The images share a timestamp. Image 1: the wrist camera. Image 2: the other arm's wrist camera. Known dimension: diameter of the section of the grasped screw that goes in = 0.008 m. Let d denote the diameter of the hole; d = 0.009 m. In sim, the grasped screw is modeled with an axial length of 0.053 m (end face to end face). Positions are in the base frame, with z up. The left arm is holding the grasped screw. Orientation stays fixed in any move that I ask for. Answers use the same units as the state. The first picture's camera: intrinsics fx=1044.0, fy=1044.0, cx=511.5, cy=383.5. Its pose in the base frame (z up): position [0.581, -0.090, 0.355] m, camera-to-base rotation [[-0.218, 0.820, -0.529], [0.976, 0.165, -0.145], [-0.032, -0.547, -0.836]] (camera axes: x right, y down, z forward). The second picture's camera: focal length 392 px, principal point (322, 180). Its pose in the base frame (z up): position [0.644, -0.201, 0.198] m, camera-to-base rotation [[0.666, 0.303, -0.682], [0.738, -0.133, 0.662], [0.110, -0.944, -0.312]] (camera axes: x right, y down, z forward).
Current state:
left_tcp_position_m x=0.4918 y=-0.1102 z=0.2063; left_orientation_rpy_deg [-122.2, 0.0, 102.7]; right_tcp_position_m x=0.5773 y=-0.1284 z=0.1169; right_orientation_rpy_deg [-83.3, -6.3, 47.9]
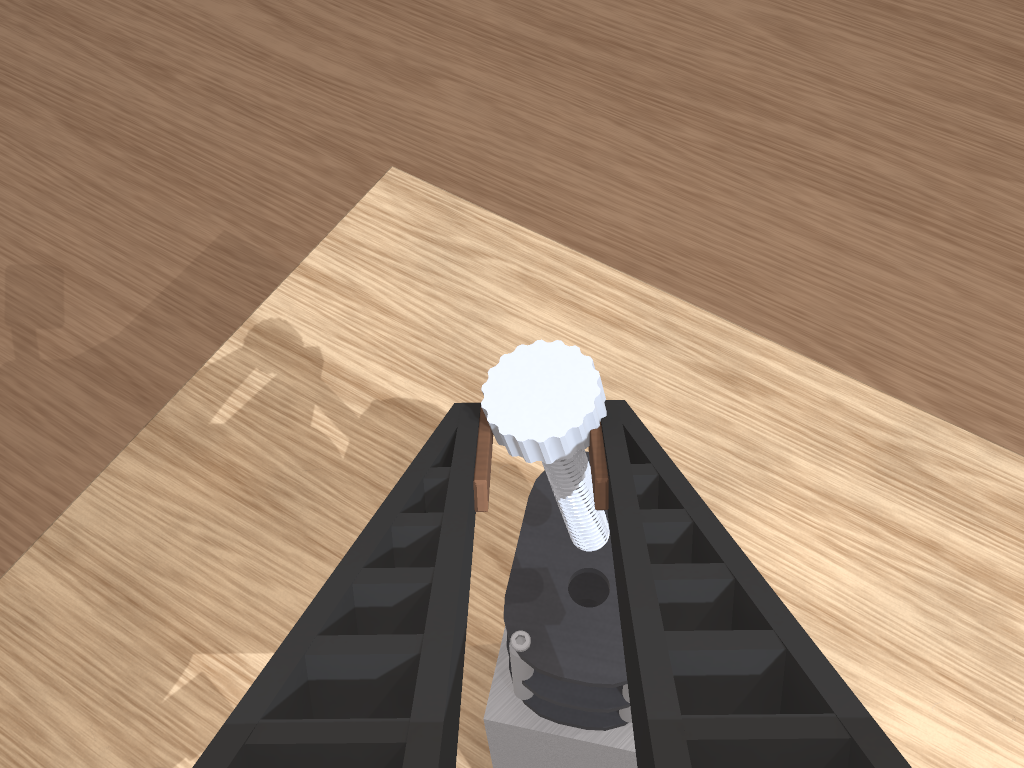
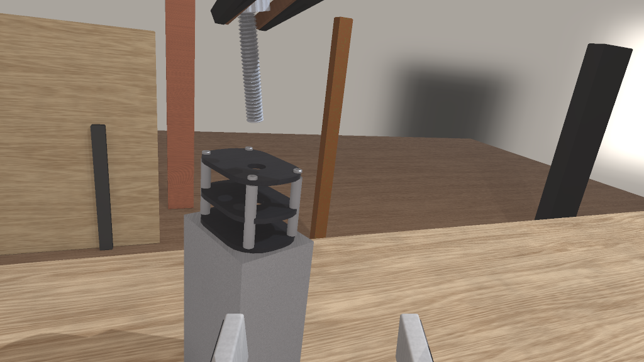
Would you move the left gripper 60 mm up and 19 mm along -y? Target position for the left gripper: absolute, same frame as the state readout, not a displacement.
x=0.4918 y=-0.1292 z=0.2663
